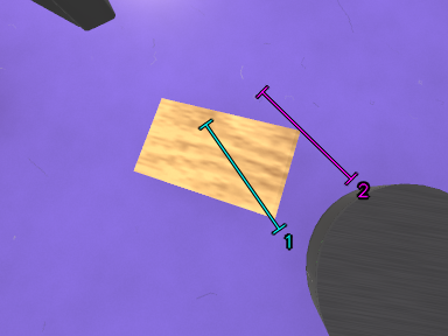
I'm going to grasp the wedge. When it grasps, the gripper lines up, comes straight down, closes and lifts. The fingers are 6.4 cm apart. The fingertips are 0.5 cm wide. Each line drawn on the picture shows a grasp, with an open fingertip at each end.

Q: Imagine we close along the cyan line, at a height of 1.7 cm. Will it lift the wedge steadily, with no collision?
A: No
